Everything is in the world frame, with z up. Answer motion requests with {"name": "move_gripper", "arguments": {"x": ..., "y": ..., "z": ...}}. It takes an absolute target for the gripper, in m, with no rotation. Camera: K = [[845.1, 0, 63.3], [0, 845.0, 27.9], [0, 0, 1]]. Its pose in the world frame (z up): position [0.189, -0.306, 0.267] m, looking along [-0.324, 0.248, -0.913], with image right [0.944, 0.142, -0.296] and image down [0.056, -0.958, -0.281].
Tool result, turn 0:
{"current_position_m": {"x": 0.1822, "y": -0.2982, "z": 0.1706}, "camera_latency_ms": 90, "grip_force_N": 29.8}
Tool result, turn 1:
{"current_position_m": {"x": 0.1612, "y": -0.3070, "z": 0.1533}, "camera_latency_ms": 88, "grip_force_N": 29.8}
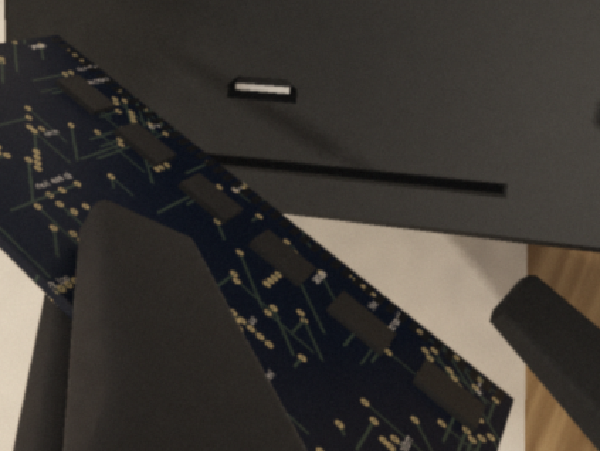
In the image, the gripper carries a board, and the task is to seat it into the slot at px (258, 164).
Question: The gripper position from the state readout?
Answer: {"x": 0.1612, "y": -0.3070, "z": 0.1533}
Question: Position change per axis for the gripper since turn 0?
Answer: {"x": -0.0210, "y": -0.0088, "z": -0.0173}
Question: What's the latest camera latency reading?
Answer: 88 ms
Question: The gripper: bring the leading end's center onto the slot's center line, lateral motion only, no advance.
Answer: {"name": "move_gripper", "arguments": {"x": 0.1585, "y": -0.3145, "z": 0.1496}}
